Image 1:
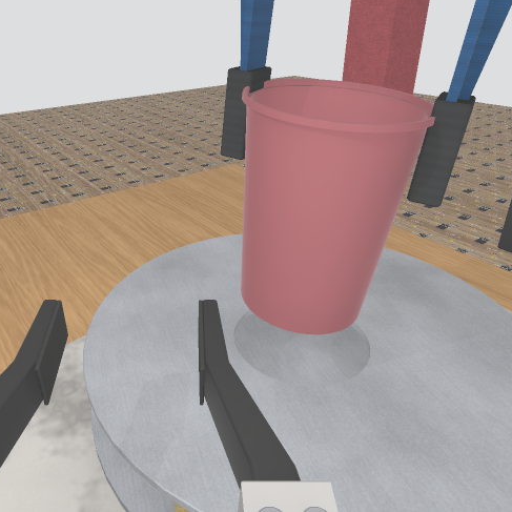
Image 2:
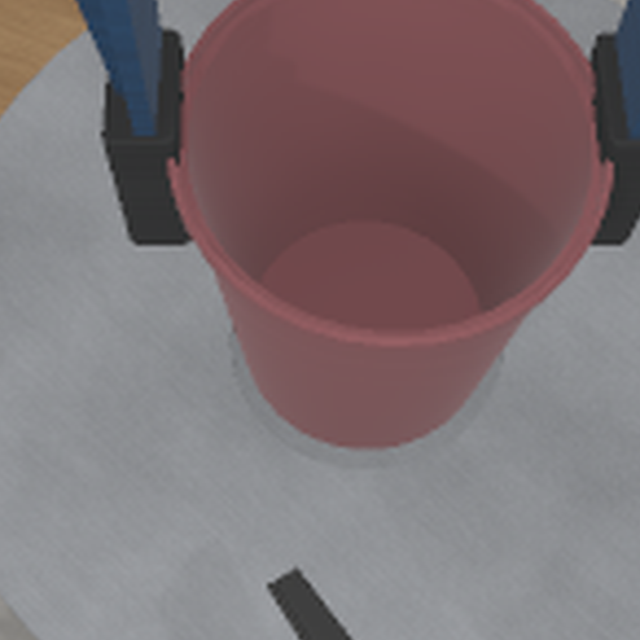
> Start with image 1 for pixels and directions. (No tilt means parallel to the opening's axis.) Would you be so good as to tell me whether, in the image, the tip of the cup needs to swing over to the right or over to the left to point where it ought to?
It needs to swing 4° over to the right.
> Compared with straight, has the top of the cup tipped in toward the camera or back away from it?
It has tipped 2 degrees in toward the camera.
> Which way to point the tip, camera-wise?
Toward the camera.
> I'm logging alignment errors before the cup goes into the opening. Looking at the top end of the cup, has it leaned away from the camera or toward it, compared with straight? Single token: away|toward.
toward
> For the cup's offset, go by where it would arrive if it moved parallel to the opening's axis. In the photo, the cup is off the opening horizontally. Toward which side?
The left side
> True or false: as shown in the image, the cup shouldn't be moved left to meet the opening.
True
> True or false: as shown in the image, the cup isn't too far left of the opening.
False
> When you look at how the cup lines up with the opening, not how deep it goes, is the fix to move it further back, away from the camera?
Yes
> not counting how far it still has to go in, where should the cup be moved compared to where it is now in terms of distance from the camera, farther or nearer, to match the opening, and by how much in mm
farther, 8 mm
